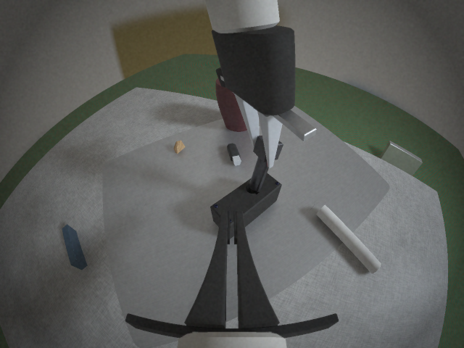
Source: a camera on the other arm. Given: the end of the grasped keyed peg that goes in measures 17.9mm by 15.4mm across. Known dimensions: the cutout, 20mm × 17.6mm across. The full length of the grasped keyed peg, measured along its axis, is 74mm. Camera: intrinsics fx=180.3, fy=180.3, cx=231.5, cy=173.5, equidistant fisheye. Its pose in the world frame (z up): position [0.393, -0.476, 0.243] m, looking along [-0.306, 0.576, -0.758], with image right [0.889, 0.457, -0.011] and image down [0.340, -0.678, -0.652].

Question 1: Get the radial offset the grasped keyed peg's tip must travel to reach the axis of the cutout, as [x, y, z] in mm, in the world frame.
[-2.5, -0.5, 0.0]
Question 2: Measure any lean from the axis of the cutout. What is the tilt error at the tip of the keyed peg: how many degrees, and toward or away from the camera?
10° toward the camera
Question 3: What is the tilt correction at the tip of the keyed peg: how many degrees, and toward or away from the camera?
10° away from the camera
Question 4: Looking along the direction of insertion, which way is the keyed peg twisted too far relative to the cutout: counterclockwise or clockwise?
clockwise
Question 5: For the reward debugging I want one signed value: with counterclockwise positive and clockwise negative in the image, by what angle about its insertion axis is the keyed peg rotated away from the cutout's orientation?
-13°
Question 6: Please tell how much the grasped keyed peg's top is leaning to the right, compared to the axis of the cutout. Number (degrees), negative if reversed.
9
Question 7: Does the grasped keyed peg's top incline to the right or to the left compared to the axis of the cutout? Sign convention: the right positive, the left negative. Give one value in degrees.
9
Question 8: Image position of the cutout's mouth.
(252, 188)
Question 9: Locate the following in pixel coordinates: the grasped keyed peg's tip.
(254, 186)
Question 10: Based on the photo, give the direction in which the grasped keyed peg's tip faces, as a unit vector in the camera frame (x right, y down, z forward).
[-0.17, 0.74, 0.65]
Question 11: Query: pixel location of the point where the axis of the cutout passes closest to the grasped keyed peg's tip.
(252, 186)
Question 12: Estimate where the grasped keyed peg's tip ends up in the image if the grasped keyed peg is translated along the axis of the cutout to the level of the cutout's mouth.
(254, 188)
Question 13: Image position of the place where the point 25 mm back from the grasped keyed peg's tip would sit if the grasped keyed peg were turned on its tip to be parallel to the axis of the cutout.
(256, 174)
